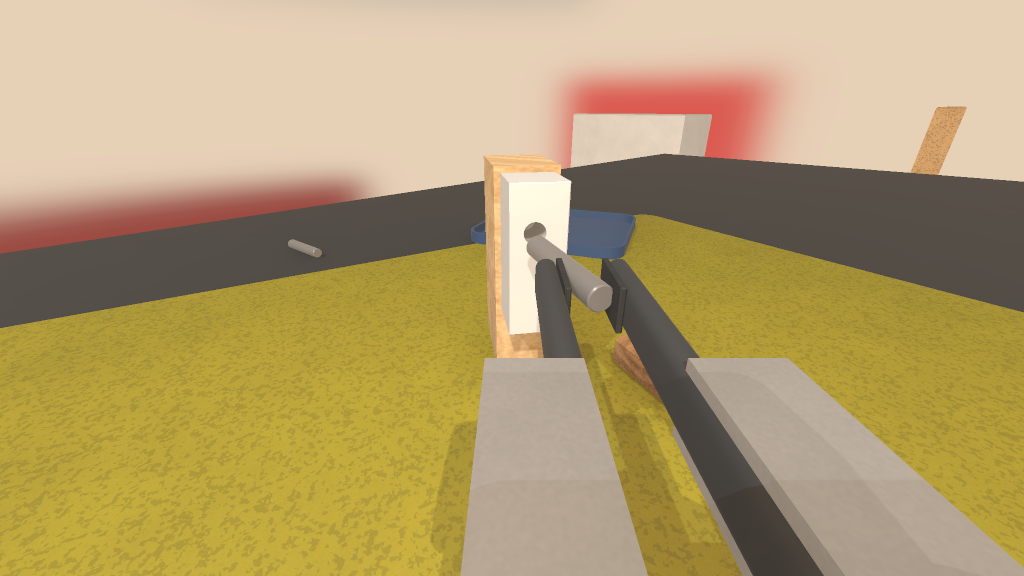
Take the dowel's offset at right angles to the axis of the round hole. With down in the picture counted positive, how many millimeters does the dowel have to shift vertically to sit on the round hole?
-1.9 mm
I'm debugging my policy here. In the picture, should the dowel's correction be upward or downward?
Upward
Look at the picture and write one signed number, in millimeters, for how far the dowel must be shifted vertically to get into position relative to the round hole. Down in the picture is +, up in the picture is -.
-1.9 mm
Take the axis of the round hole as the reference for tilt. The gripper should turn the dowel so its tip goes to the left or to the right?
So the tip goes to the right.
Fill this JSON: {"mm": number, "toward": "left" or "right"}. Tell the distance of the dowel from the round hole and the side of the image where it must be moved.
{"mm": 1.4, "toward": "right"}
